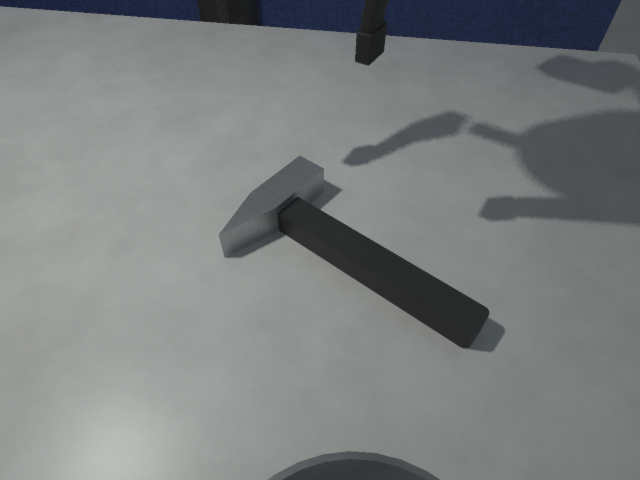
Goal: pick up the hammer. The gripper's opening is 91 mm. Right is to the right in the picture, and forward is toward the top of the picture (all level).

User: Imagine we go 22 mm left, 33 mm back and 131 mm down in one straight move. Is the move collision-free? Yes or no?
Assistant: No
